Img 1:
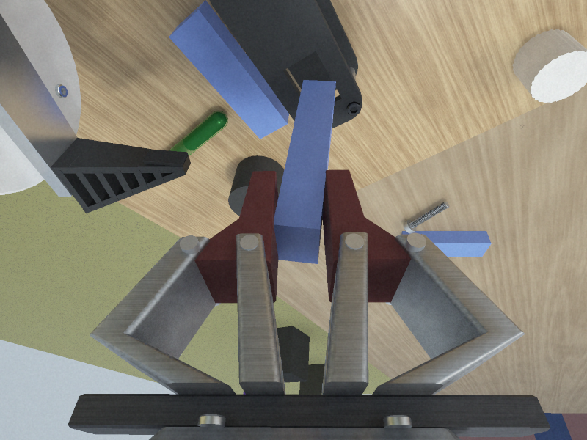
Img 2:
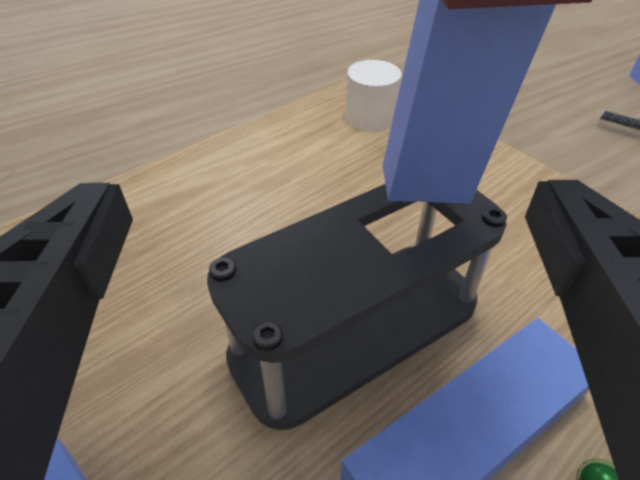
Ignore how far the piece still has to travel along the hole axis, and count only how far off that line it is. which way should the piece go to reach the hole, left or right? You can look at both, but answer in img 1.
left
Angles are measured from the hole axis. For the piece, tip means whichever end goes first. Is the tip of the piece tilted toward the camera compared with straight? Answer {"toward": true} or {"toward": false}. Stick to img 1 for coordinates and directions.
{"toward": true}
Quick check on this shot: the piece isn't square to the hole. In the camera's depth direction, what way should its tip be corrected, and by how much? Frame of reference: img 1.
Away from the camera, 4°
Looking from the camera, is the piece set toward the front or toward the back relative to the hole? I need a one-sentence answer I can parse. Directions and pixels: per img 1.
It is set toward the back.
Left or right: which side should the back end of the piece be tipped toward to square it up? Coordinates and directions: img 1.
Right
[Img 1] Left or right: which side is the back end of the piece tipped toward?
Left
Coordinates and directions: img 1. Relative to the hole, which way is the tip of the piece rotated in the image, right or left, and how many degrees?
Right, 4 degrees
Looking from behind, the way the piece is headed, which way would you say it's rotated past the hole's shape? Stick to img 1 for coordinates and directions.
Clockwise.
